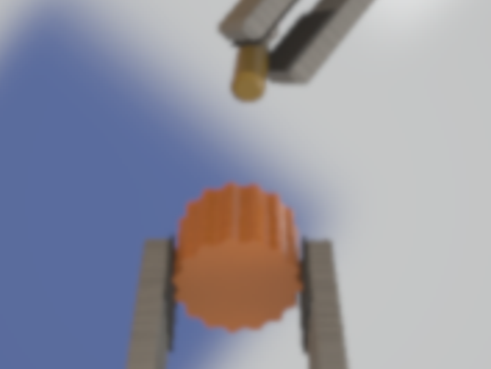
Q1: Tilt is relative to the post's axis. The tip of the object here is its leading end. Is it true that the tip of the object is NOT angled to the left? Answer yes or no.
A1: no
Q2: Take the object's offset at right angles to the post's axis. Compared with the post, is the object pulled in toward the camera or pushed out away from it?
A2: Pushed out
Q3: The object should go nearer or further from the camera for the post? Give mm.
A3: Nearer, 34.5 mm.
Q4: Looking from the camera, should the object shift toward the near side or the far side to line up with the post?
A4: Near side
